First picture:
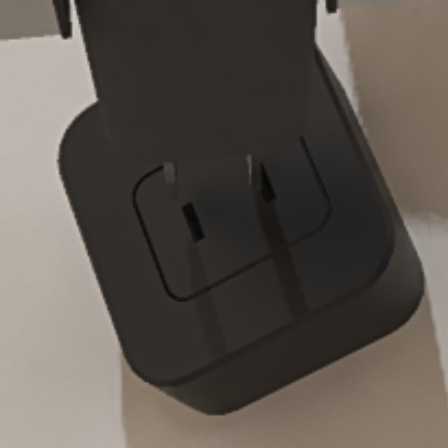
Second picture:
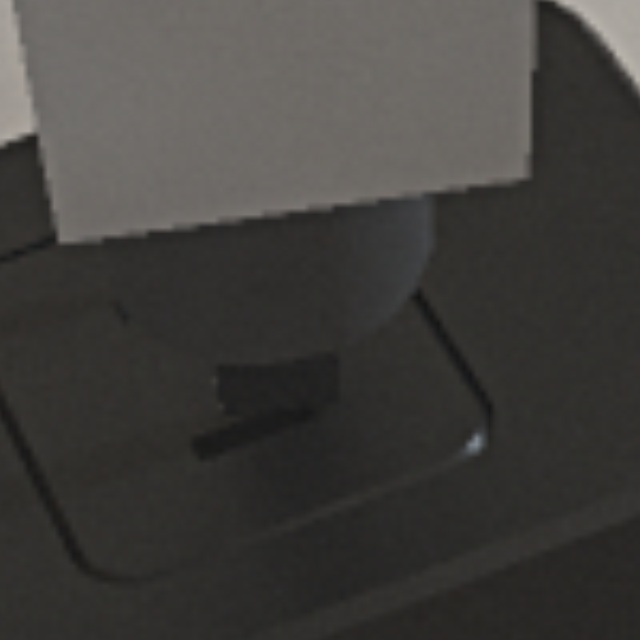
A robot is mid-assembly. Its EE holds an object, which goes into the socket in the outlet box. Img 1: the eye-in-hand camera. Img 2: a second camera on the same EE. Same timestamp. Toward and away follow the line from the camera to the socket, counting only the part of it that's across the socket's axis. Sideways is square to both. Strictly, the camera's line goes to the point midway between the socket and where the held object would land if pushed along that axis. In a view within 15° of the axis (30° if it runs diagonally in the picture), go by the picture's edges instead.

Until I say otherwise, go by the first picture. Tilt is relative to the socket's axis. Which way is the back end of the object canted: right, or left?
It's canted right.

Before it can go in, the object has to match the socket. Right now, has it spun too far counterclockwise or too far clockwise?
clockwise

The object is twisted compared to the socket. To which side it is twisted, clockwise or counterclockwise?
Clockwise

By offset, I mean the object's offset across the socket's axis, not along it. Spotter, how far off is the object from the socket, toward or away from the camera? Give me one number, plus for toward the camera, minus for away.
-3 mm

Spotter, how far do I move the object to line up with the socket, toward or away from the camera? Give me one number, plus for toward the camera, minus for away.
+3 mm

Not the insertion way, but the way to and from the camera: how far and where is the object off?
3 mm too far from the camera
